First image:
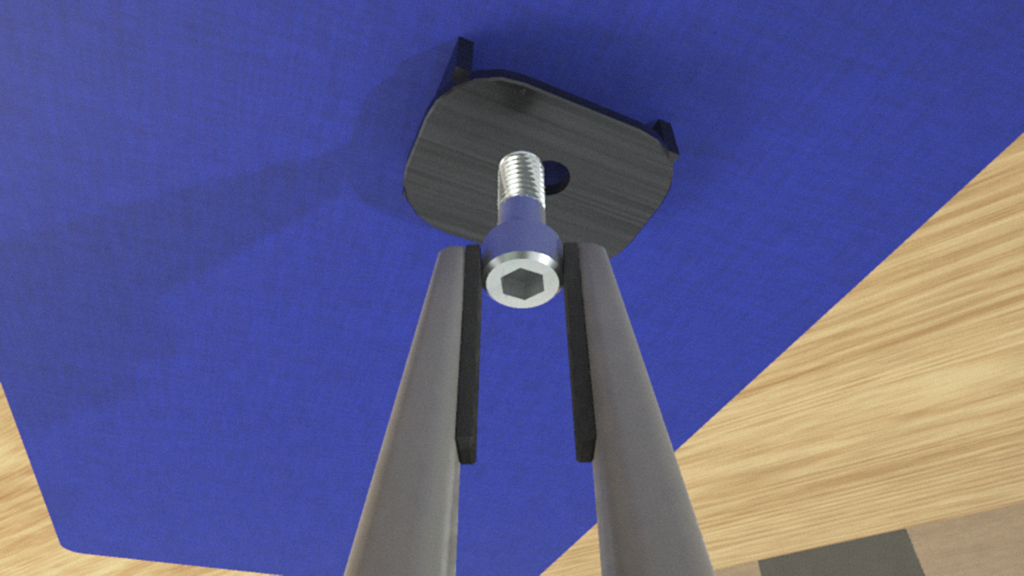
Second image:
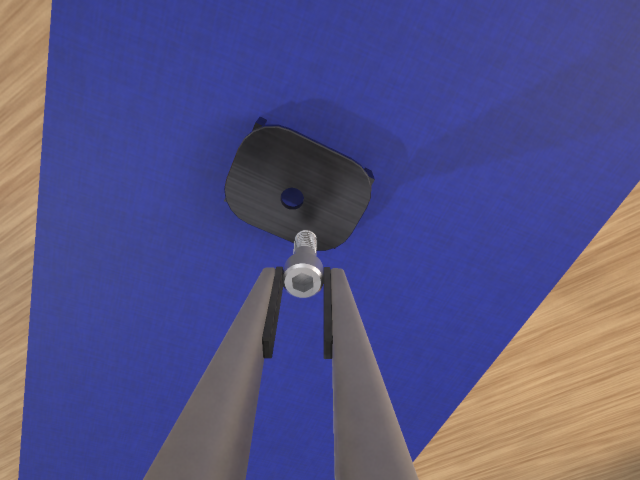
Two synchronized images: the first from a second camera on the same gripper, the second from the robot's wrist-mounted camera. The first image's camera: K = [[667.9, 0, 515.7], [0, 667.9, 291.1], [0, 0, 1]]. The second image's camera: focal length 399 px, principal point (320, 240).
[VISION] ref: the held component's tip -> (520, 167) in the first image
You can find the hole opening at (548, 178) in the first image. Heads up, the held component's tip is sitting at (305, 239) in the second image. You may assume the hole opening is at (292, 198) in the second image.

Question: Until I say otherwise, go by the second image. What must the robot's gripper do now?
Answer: Move the held component 6.9 mm to the left and 10.4 mm nearer to the camera. Then guide it straight in.
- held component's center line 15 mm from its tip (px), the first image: (521, 225)
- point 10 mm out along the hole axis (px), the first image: (550, 211)
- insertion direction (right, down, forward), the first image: [-0.01, -0.74, 0.67]
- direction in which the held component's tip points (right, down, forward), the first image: [0.00, -0.74, 0.67]
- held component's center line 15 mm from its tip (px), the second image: (304, 260)
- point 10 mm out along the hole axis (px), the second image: (290, 209)
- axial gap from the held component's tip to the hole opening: 11.0 mm
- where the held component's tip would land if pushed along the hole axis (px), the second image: (307, 226)
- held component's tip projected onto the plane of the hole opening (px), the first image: (520, 131)
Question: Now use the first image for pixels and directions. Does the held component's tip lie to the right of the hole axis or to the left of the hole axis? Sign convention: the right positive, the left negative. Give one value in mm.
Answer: -5.0
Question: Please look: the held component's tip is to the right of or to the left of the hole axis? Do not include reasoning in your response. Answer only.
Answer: left
